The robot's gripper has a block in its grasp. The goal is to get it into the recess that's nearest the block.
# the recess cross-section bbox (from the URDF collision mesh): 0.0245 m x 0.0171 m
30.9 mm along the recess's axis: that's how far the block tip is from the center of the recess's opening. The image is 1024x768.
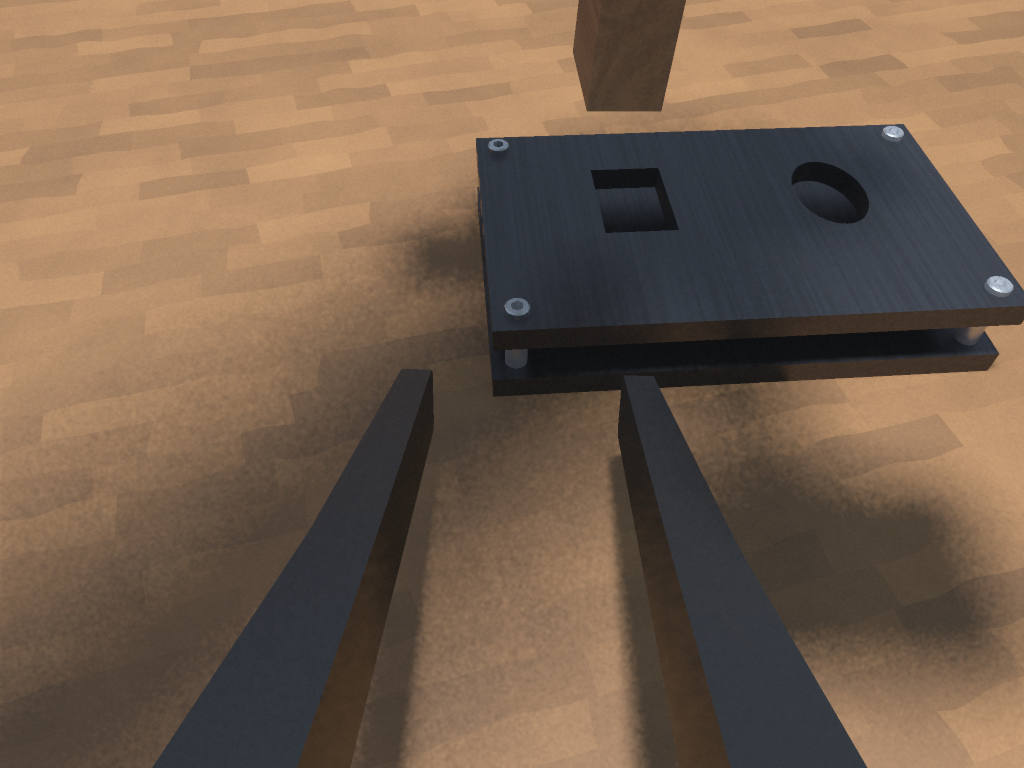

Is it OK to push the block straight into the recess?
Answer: No. Swing the block's upper end 2° left, pivoting on its bottom. Shift the block 0.76 cm right and 0.30 cm farther from the camera. Then slide it straight in.
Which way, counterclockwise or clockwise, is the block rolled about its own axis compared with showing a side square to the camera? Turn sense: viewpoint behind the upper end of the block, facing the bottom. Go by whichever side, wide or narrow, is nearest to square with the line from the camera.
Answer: counterclockwise
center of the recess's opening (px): x=633, y=198
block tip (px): x=615, y=81
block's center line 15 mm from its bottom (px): x=627, y=10
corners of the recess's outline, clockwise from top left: x=590, y=170, x=658, y=167, x=679, y=230, x=605, y=233
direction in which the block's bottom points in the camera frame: [-0.05, 0.62, 0.78]
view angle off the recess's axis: 54°
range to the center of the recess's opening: 19.6 cm
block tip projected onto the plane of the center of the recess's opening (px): x=600, y=202
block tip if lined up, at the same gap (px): x=652, y=77
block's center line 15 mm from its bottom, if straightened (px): x=623, y=8
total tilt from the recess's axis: 3°
